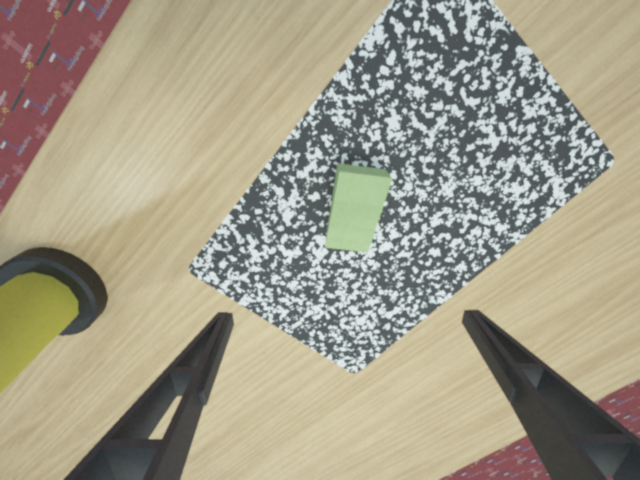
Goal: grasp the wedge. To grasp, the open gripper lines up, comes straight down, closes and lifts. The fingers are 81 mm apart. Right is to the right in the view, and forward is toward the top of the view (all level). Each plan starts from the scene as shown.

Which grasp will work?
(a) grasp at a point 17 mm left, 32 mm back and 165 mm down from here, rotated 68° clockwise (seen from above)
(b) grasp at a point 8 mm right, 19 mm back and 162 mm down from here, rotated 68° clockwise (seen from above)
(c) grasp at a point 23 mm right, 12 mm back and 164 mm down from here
(c)

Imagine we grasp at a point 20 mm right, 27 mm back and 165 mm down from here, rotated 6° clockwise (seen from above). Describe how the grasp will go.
It's held firmly, and lifts cleanly.

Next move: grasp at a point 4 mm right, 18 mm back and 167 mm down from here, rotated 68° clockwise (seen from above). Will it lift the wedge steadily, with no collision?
No

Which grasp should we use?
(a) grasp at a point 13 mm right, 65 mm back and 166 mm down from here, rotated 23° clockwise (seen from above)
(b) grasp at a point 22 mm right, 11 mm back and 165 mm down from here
(b)

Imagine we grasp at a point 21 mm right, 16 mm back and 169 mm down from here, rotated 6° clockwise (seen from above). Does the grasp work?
Yes.

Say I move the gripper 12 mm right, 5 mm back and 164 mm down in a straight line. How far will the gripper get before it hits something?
All the way
